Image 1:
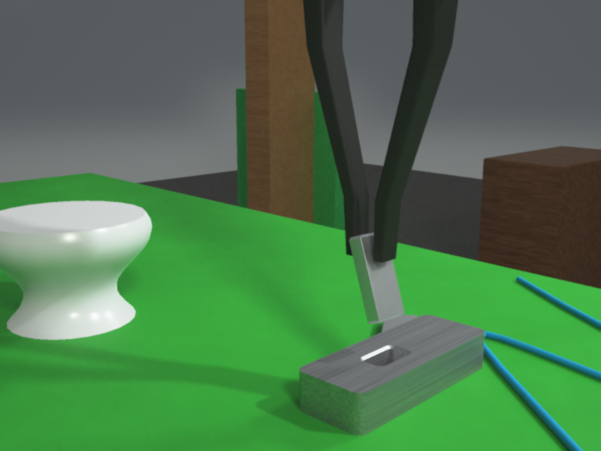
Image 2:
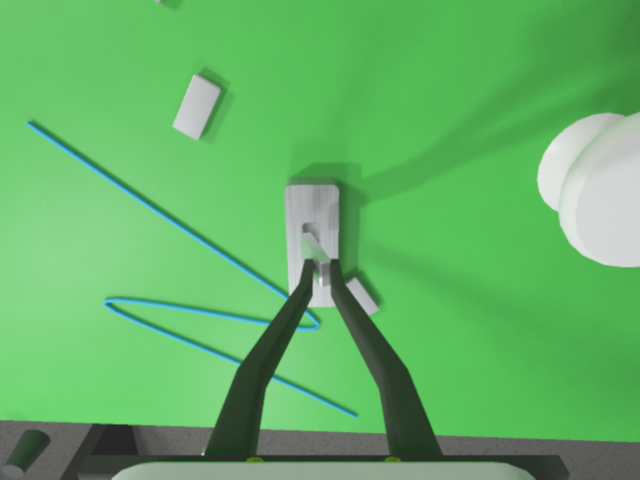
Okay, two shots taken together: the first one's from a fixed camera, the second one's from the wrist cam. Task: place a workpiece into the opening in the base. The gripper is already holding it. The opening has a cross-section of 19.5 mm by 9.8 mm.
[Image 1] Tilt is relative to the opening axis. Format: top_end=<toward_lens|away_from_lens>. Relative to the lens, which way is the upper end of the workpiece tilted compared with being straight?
top_end=away_from_lens
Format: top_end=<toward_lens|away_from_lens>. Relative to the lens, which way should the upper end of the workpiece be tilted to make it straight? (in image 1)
top_end=toward_lens
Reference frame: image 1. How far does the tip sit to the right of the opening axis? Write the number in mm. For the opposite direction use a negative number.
-0.1
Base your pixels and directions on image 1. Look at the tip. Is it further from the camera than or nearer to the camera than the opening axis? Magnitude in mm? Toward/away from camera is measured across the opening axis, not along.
Nearer, 5.3 mm
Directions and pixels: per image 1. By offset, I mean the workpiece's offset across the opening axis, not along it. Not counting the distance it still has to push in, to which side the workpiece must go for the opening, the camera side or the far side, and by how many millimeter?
To the far side, 5.3 mm.
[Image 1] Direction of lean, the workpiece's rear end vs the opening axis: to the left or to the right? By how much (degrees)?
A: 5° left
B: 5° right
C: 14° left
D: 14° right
C
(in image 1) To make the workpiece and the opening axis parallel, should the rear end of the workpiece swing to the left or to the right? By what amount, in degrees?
Right, 14°
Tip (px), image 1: (386,319)
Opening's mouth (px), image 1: (386,355)
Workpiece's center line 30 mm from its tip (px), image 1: (369,243)
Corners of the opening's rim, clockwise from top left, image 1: (360,359), (390,345), (410,351), (380,366)
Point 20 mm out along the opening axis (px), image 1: (387,307)
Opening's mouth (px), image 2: (311,238)
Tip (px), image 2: (305,244)
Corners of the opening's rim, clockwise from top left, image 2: (303,223), (318,223), (319,251), (303,252)
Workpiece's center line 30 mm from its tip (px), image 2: (323,271)
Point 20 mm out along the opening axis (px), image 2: (310,253)
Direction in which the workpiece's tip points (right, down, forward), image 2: [-0.34, -0.45, 0.82]
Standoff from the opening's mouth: 16.9 mm
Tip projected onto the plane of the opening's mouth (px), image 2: (306,231)
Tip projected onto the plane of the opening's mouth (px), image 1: (385,360)
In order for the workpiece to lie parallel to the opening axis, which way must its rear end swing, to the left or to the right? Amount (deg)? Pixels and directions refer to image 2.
Left, 20°
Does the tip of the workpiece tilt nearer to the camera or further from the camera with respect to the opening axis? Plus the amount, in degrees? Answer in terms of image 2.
Nearer, 1°
